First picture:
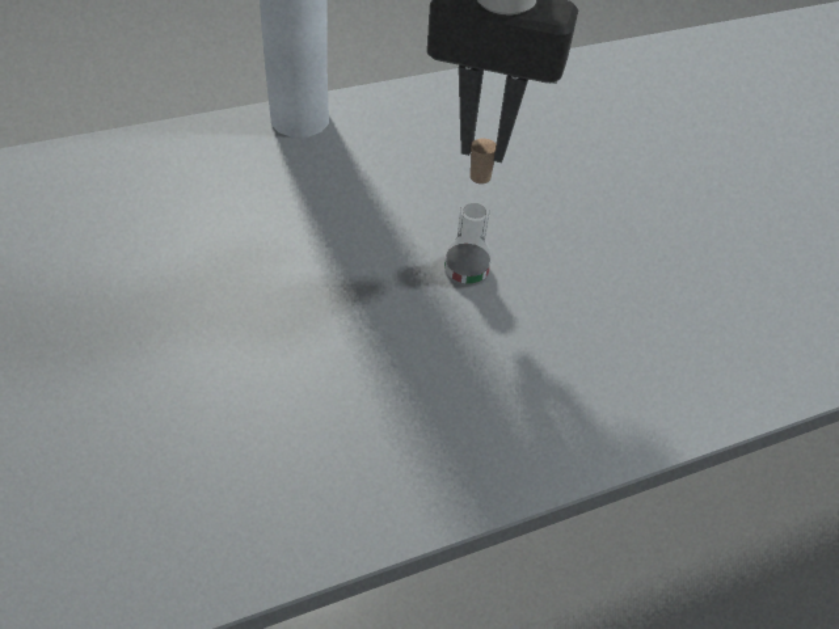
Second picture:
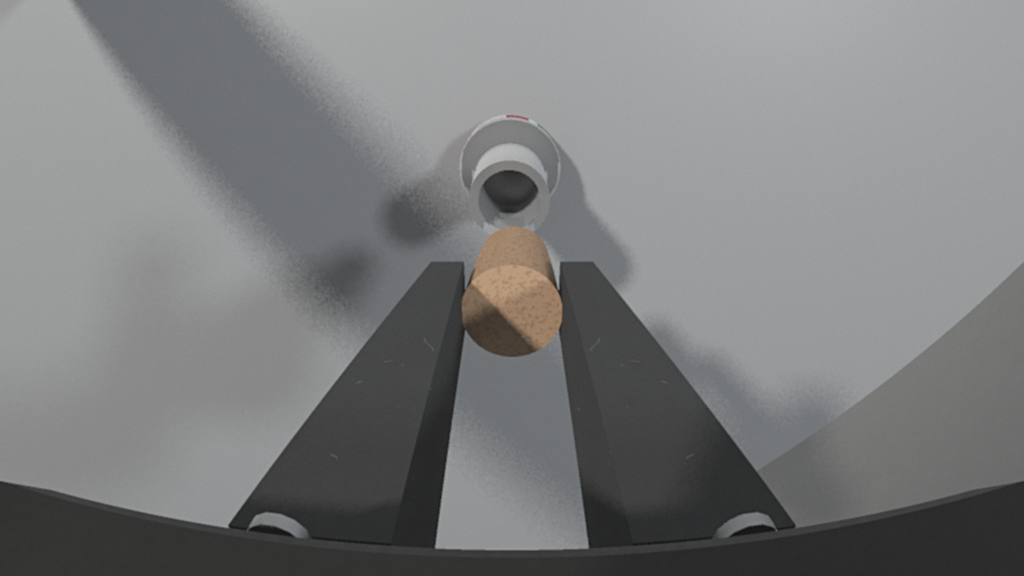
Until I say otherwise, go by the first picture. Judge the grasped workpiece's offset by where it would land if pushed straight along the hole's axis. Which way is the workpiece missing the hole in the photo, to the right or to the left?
It's missing it to the right.
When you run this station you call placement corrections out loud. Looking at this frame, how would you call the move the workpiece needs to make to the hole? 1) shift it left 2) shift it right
1
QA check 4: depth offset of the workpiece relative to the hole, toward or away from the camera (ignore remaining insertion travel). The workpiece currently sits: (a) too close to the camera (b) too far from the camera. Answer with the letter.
a
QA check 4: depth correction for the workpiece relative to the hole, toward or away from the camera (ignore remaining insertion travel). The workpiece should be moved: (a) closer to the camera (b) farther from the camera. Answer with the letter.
b
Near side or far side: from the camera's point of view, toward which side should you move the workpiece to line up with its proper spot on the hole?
Far side
